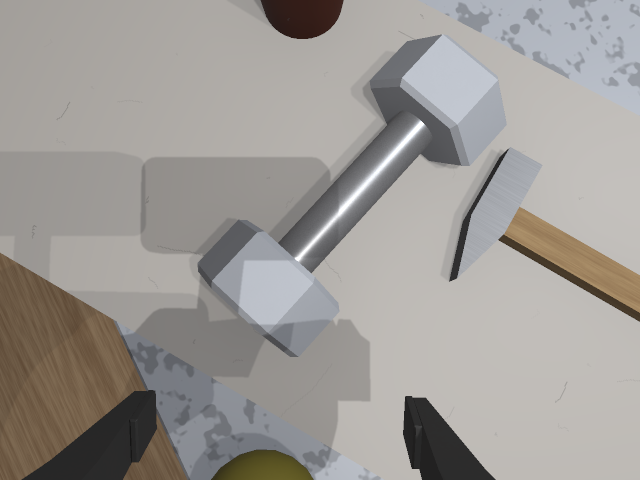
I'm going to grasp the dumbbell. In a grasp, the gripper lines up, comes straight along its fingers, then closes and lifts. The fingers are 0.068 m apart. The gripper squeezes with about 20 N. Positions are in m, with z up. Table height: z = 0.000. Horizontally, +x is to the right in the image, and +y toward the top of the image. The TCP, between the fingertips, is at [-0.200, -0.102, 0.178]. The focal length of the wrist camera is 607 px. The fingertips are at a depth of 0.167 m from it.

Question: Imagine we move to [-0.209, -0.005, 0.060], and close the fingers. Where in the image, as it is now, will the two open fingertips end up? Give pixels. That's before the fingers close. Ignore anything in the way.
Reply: [210, 176] and [348, 179]

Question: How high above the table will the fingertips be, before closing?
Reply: 0.060 m

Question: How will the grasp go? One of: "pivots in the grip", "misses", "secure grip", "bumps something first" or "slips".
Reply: misses

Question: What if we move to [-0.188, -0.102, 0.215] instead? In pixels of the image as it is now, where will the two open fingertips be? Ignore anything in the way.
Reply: [166, 430] and [482, 437]

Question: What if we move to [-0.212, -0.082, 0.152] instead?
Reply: [142, 335] and [352, 340]

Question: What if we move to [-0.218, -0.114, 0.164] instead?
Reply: [105, 442] and [335, 448]

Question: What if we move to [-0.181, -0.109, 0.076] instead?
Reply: [259, 396] and [414, 400]

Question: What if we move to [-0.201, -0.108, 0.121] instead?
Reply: [195, 405] and [380, 409]

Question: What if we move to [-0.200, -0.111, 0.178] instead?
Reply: [155, 441] and [404, 447]
